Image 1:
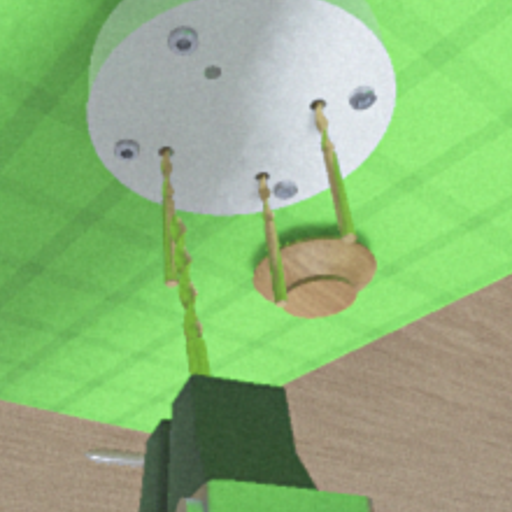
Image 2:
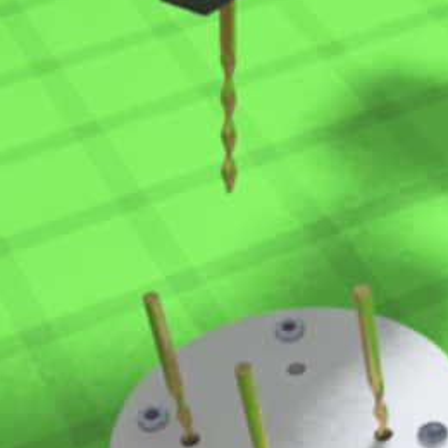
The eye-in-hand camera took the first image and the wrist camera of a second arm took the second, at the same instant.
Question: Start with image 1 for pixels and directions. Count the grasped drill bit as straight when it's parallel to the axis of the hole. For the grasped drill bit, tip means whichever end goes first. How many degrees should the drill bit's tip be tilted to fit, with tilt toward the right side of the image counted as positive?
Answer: 4°
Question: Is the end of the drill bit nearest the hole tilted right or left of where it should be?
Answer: left
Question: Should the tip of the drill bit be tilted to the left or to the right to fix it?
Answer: The tip should be tilted to the right.
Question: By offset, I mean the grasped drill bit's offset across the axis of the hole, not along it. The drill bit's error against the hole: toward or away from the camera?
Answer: Toward
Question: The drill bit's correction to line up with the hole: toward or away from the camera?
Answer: Away
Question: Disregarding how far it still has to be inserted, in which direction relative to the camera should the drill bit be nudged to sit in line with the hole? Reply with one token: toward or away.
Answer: away
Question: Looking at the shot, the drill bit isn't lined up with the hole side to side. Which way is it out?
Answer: Left
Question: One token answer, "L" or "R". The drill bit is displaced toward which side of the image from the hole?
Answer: L
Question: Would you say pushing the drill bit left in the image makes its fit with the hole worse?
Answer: Yes
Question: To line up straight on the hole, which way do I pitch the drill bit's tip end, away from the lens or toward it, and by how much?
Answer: Toward the lens, 13°
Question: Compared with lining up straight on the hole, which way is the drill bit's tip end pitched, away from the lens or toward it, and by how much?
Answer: Away from the lens, 13°
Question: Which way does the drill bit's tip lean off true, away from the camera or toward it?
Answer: Away
